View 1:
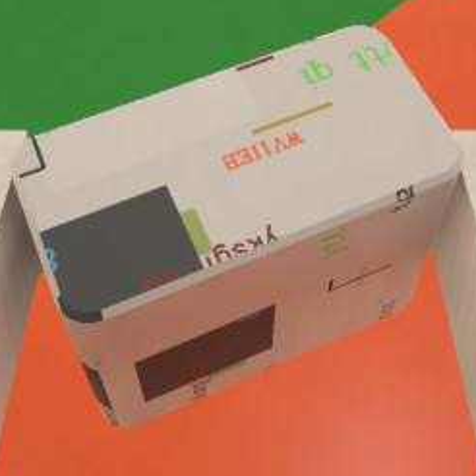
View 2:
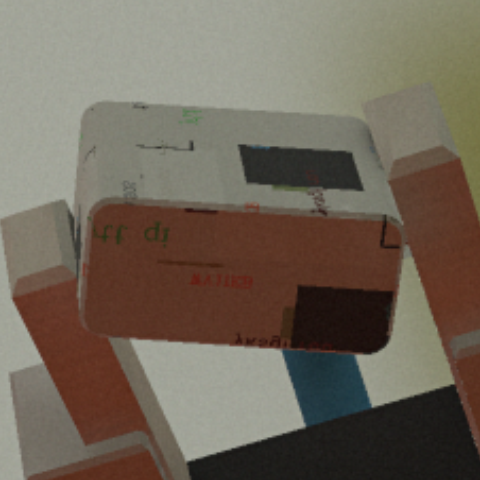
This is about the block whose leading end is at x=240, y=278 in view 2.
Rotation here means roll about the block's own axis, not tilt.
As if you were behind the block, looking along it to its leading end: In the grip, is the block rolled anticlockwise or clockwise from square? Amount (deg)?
Anticlockwise, 23.8°

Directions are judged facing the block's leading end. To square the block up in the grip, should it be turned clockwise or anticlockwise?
Anticlockwise

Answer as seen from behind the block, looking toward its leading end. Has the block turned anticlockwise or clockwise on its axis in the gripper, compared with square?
Anticlockwise

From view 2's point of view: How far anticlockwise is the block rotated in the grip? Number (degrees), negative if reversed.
-23.8
